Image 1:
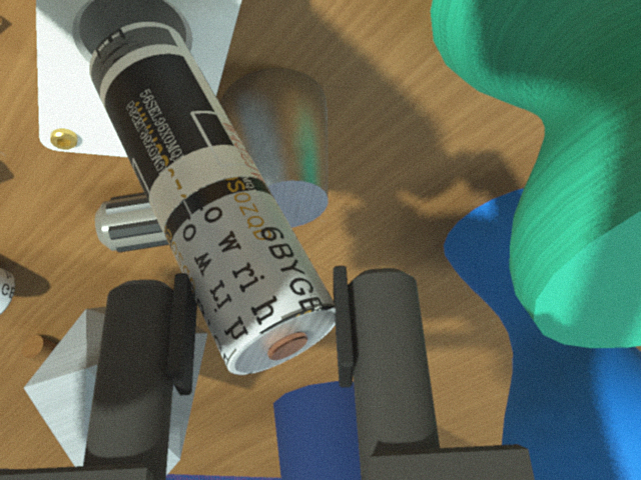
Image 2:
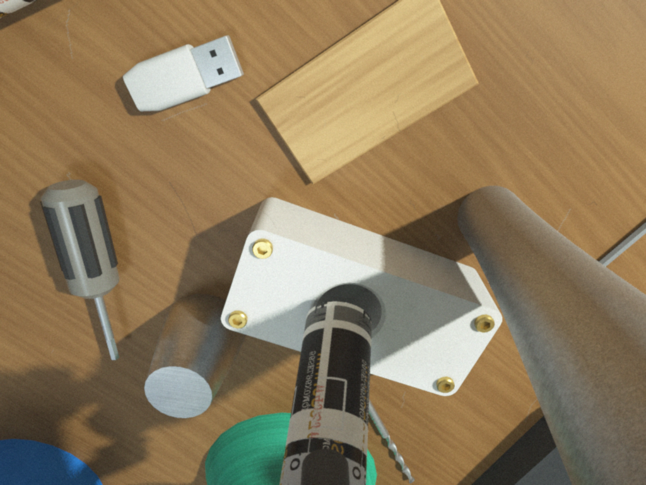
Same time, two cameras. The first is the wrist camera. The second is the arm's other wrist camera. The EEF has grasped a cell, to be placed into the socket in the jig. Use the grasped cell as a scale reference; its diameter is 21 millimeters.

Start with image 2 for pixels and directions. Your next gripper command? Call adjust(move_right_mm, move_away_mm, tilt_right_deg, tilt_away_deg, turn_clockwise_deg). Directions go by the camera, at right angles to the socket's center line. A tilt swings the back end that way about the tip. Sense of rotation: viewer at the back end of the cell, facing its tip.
adjust(3.2, 0.1, 6, -19, 0)
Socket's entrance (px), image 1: (133, 38)
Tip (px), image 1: (138, 61)
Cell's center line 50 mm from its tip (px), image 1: (236, 249)
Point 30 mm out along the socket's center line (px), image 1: (133, 148)
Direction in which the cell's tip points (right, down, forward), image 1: [-0.47, -0.79, 0.40]
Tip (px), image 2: (339, 321)
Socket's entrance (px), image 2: (348, 314)
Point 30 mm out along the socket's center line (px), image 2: (351, 378)
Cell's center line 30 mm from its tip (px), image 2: (330, 411)
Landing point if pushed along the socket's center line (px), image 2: (338, 314)
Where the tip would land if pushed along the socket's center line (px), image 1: (138, 49)
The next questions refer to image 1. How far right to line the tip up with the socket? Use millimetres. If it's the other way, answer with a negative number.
-0.9
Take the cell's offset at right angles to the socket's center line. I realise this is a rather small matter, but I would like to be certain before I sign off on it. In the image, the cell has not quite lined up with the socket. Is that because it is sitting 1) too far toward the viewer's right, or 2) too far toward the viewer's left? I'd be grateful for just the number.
1
